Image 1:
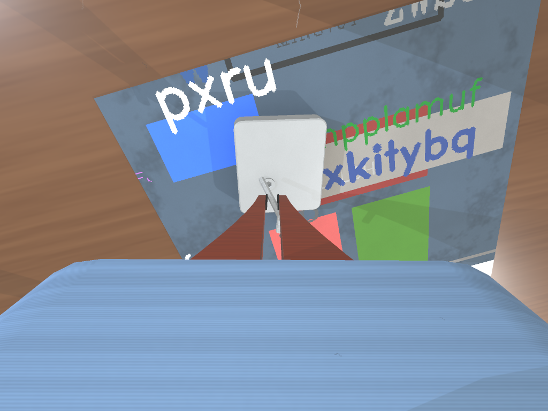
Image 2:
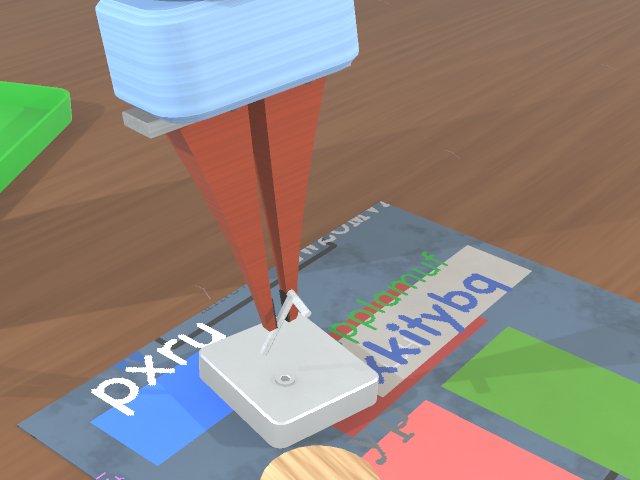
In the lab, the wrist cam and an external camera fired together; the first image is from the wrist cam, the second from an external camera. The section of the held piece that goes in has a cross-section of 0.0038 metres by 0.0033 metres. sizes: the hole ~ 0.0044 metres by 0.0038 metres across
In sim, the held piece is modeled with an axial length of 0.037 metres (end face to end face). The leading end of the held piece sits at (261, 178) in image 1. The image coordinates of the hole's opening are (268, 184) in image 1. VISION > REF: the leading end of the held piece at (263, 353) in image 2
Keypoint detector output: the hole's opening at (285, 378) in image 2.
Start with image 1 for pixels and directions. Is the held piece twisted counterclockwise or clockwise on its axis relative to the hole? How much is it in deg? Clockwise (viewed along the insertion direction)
Can't tell exactly from this view: somewhere between 22° clockwise and 12° counterclockwise. I'd look again from closer, or from another side.
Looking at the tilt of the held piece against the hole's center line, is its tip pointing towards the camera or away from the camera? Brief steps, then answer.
Tip at (261, 178)
30 mm back along its center line: (277, 210)
If it were straight, that would be at (264, 200)
The difference has a component of 13.6 px away from the camera
At about 1.57 px/mm, that's 13.6 / 1.57 = 8.7 mm
Its tail end leans asin(8.7 / 30) = 17° that way, so its tip points towards the camera
=> towards
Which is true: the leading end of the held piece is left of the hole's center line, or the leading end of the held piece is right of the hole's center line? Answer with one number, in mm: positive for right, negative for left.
-4.0
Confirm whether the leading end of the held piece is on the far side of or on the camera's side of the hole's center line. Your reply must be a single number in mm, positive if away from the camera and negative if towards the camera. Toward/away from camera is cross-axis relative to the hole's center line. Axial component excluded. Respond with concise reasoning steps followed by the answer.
Image 1: tip at (261, 178), hole at (268, 184)
Image 2: tip at (263, 353), hole at (285, 378)
Let g be the gap along the axis, d the offset away from image 1's camera, and s the offset to the right in image 1
s ≈ -4.0 mm
In image 1 it looks -4.8 mm out along the axis: 0.42 g + 0.91 d + 0.02 s = -4.8
In image 2 it looks 10.8 mm out along the axis: 0.78 g - 0.43 d + 0.45 s = 10.8
Solving: g = 10.6 mm, d = -10.1 mm
=> -10.1
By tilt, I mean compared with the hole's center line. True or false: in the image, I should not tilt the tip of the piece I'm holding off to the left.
True
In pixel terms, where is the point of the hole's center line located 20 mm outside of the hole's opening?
(271, 197)
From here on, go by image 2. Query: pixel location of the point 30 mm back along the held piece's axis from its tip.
(287, 304)
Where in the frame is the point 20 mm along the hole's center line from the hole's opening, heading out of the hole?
(286, 342)
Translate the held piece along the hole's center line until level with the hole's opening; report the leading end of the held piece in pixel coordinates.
(263, 371)
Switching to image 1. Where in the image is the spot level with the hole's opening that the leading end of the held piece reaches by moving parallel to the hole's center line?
(260, 172)
